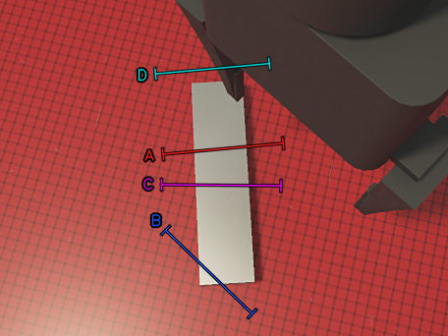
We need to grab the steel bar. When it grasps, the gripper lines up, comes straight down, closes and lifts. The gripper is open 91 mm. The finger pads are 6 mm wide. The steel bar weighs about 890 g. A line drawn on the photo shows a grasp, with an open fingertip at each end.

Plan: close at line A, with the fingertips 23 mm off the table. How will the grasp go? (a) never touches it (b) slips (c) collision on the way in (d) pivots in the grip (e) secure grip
a
